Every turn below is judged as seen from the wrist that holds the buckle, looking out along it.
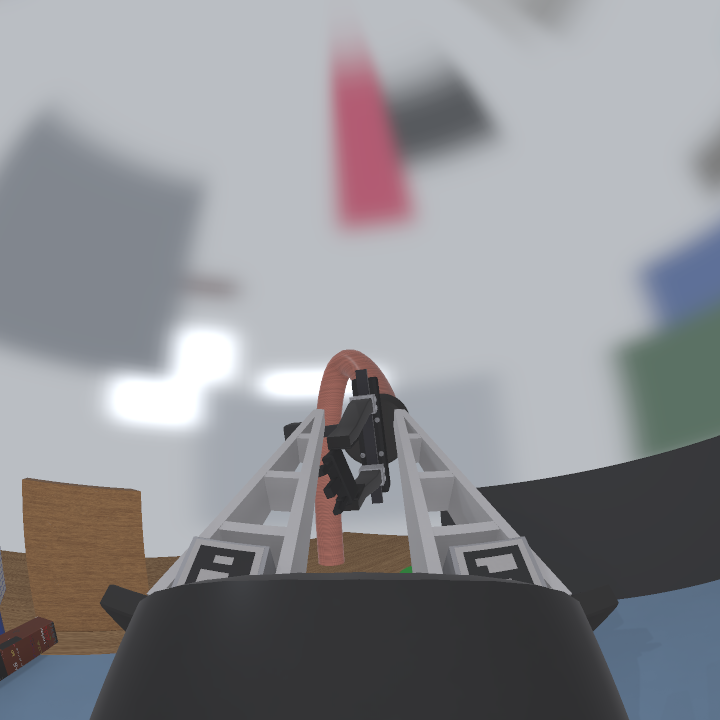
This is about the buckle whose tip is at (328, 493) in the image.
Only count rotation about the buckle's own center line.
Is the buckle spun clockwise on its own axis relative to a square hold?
Yes
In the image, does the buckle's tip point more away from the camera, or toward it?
Toward
